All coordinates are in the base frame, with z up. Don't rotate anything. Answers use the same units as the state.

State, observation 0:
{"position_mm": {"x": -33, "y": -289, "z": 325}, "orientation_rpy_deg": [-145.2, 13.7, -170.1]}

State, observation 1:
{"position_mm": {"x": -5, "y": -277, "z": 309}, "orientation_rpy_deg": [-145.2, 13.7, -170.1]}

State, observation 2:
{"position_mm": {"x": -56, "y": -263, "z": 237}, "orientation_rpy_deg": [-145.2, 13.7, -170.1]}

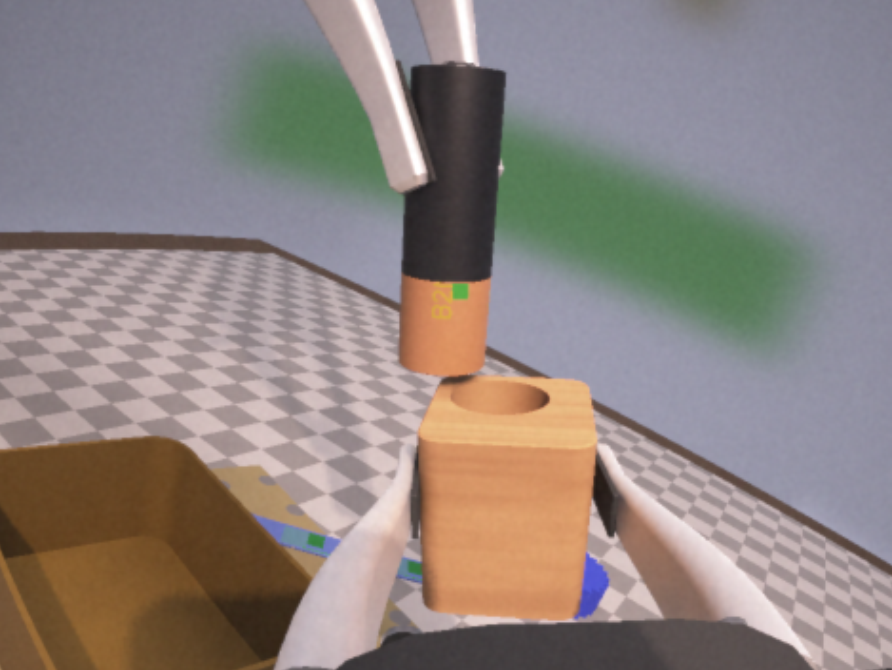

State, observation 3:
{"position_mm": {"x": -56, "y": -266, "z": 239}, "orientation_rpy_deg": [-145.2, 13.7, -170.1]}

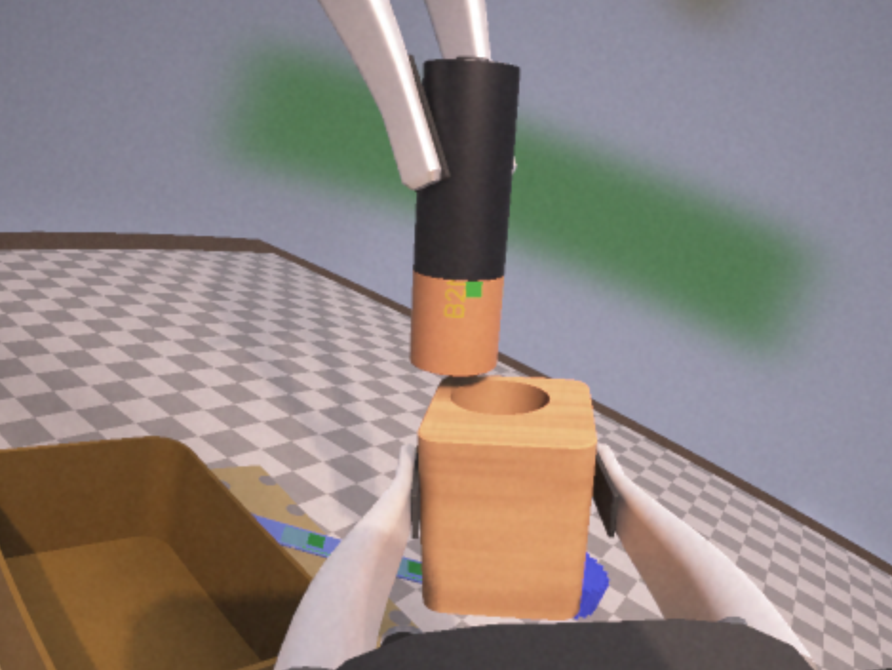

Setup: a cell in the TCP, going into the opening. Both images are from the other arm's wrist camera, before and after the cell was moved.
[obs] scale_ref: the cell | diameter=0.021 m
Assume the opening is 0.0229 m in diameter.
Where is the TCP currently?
{"x": -56, "y": -266, "z": 239}
